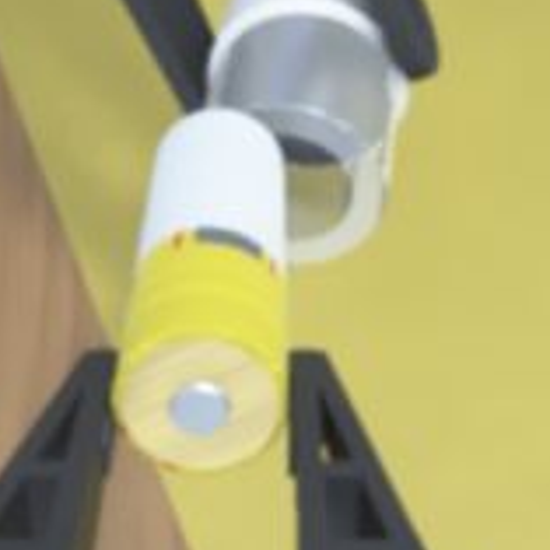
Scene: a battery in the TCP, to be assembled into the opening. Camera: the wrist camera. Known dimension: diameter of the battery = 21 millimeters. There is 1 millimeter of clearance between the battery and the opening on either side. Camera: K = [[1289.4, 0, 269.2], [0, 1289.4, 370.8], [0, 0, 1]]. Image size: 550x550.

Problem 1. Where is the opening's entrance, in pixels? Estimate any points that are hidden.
(285, 189)
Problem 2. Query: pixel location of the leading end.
(219, 169)
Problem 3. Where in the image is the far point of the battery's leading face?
(208, 225)
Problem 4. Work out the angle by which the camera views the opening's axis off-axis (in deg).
39°
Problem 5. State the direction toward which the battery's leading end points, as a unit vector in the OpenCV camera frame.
[0.00, -0.54, 0.84]
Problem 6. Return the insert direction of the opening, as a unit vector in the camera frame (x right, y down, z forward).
[0.14, -0.72, 0.68]
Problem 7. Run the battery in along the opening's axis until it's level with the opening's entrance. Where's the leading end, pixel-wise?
(223, 154)
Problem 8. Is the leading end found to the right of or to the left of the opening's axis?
Left
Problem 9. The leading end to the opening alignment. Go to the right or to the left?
Right
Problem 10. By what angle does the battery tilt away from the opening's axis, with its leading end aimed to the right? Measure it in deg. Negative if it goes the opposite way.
-5
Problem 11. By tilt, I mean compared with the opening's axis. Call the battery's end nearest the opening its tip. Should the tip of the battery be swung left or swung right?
It should be swung right.
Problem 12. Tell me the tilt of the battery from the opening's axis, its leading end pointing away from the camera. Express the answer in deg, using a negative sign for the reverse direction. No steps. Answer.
+16
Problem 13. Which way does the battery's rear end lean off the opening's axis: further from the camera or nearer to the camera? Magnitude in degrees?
Nearer, 16°
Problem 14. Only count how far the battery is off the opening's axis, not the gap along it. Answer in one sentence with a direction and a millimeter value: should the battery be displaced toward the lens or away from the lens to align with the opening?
It should be displaced 4.1 mm away from the lens.
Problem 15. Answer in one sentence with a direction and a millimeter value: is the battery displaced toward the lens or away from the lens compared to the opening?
It is displaced 4.1 mm toward the lens.
